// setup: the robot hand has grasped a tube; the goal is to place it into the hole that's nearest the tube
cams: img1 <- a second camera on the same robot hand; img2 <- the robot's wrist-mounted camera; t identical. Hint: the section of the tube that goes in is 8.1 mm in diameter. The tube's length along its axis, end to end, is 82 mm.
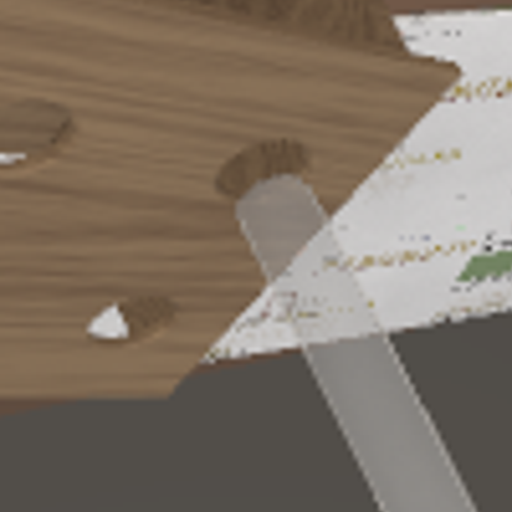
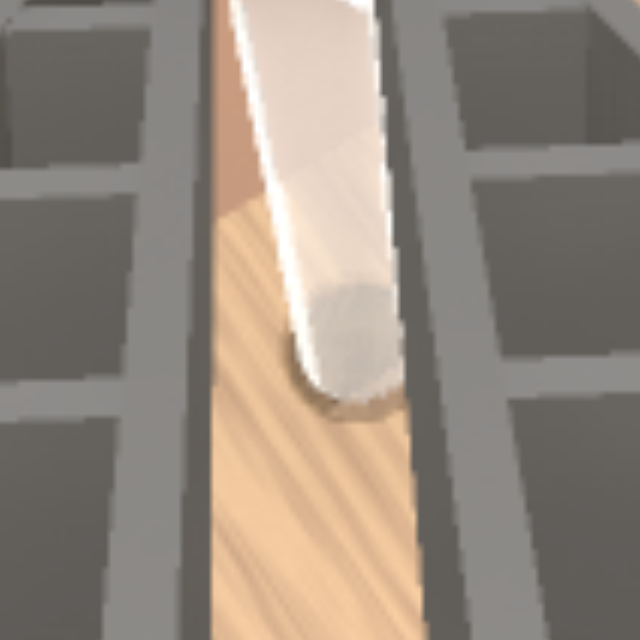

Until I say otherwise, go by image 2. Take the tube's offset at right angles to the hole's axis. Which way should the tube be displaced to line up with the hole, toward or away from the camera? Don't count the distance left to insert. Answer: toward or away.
away
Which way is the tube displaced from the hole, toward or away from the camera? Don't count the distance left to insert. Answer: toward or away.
toward
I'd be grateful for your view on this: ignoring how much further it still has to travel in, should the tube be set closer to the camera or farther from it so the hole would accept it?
farther
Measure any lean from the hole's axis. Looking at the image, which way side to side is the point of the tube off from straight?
Right
